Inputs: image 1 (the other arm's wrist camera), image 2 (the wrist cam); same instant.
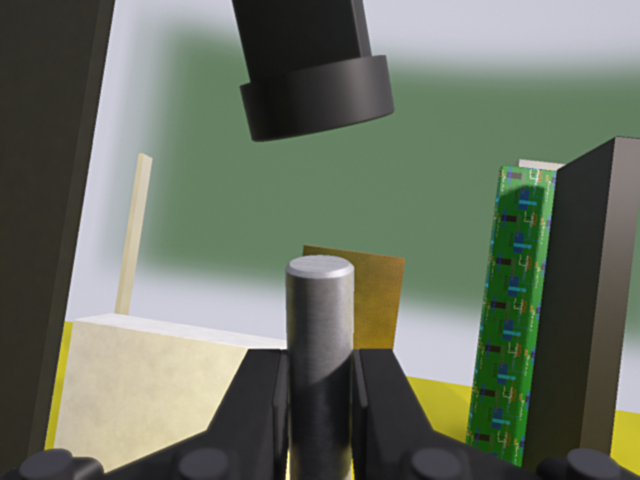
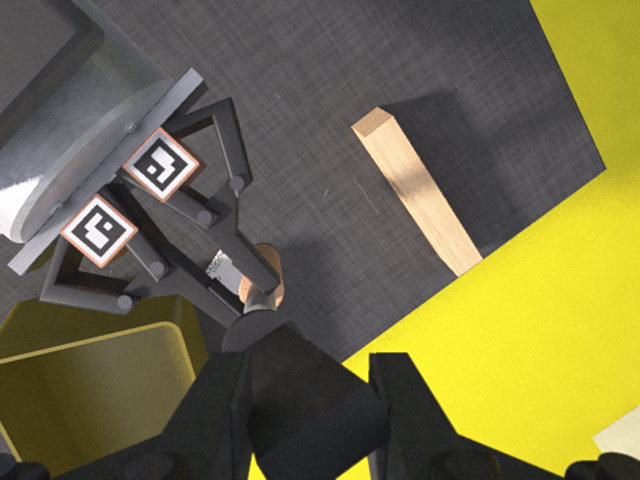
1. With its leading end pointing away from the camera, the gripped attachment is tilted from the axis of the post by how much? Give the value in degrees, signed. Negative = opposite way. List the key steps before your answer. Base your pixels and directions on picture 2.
Leading end at (262, 348)
50 mm back along its center line: (291, 391)
If it were straight, that would be at (258, 437)
The difference has a component of 44.7 px towards the camera
At about 5.4 px/mm, that's 44.7 / 5.4 = 8.3 mm
Its tail end leans asin(8.3 / 50) = 10° that way, so its leading end points away from the camera
=> 10
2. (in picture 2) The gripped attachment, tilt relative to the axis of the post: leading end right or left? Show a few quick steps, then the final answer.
Leading end at (262, 348)
50 mm back along its center line: (291, 391)
If it were straight, that would be at (258, 437)
The difference has a component of 30.1 px right
At about 5.65 px/mm, that's 30.1 / 5.65 = 5.3 mm
Its tail end leans asin(5.3 / 50) = 6° that way, so its leading end points left
=> left
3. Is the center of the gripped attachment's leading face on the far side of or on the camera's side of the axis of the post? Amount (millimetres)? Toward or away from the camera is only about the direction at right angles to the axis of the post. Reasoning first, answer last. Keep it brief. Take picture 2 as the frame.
Picture 2: leading end at (262, 348), post at (259, 321)
Picture 1: leading end at (323, 126), post at (319, 263)
Let g be the gap along the axis, d the offset away from picture 2's camera, and s the offset to the right in picture 2
s ≈ 1.0 mm
In picture 2 it looks 7.0 mm out along the axis: 0.26 g + 0.96 d - 0.01 s = 7.0
In picture 1 it looks 20.3 mm out along the axis: 0.96 g + 0.18 d + 0.22 s = 20.3
Solving: g = 20.6 mm, d = 1.7 mm
=> 1.7 mm to the far side
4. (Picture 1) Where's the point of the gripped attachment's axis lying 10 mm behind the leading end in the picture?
(309, 57)
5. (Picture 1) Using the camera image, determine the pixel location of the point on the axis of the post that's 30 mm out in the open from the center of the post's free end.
(318, 58)
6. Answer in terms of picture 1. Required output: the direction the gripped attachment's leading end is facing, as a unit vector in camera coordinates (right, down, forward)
[0.20, 0.94, 0.26]
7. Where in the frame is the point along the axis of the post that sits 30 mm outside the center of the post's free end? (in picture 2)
(257, 353)
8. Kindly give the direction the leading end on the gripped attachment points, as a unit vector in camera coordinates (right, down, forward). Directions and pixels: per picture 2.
[-0.21, 0.05, 0.98]
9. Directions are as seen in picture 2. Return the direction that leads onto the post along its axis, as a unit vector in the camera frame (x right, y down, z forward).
[-0.10, -0.11, 0.99]
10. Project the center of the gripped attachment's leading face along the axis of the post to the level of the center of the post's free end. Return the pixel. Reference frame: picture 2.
(262, 327)
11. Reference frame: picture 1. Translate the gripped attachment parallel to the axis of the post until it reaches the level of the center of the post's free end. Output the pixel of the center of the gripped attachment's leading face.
(323, 259)
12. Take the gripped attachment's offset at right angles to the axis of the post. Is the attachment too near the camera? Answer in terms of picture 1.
No
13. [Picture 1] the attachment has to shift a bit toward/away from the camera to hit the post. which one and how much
toward, 1.9 mm
